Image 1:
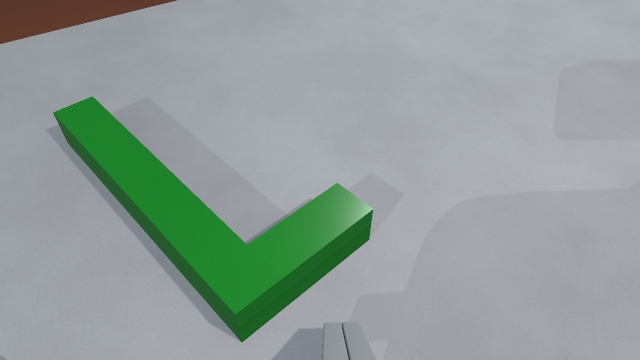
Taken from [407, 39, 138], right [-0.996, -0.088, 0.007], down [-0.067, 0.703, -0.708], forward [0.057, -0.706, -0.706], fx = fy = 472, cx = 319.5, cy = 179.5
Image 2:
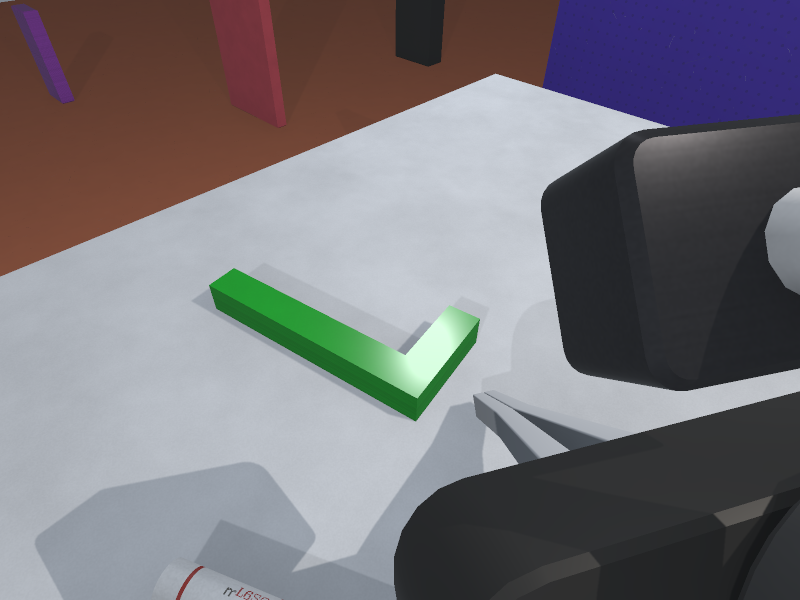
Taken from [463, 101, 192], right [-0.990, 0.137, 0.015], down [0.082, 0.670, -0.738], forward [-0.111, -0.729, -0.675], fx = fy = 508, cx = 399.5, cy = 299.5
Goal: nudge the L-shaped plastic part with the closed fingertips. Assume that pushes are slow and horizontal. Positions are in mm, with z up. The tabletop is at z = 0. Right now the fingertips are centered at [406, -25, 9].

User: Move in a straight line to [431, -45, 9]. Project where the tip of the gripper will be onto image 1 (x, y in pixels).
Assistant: [266, 274]

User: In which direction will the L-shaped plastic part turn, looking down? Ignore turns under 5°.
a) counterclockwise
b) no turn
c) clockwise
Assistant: b

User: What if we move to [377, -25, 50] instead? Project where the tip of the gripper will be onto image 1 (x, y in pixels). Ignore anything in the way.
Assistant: [477, 265]
